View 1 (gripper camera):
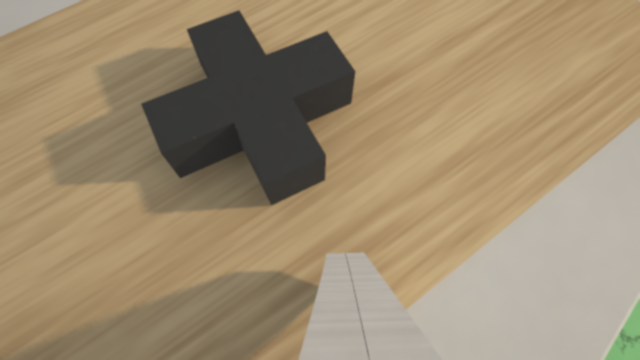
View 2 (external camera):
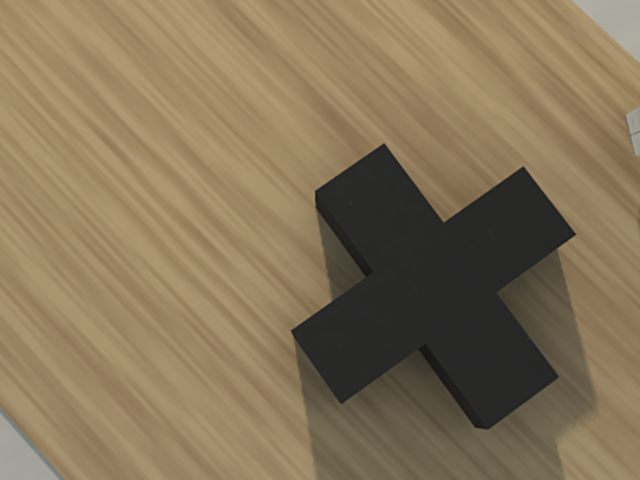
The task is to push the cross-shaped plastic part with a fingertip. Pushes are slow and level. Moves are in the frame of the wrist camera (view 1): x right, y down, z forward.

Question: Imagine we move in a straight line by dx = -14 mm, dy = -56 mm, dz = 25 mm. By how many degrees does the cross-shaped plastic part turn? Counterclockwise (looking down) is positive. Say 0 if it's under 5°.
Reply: 19

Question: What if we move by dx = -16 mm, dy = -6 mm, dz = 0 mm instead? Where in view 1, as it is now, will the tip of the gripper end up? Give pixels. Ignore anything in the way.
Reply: (297, 250)

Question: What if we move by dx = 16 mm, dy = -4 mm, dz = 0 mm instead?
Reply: (391, 256)
